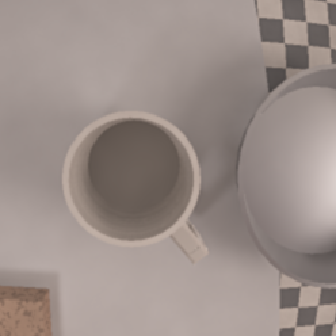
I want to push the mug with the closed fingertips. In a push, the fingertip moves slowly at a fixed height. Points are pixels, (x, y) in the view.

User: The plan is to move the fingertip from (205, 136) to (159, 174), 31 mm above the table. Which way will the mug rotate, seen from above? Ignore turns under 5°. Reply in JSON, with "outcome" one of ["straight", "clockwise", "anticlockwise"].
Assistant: {"outcome": "clockwise"}
